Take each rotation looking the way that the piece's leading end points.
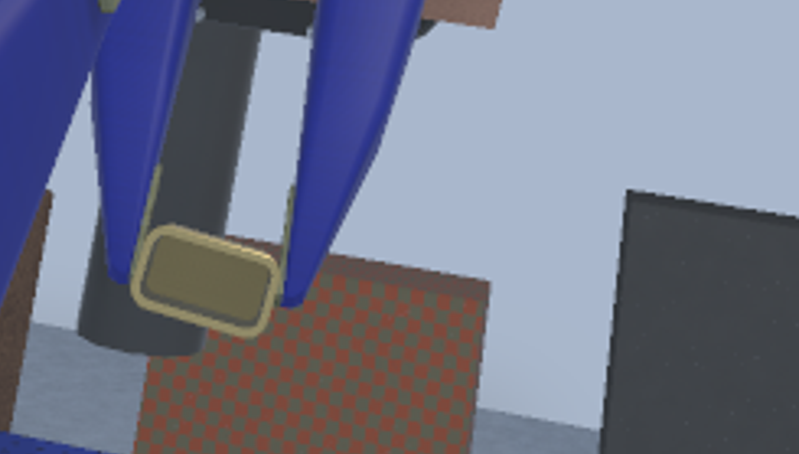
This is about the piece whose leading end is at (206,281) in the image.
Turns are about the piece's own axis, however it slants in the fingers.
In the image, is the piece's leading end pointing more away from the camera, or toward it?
toward
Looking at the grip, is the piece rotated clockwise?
no
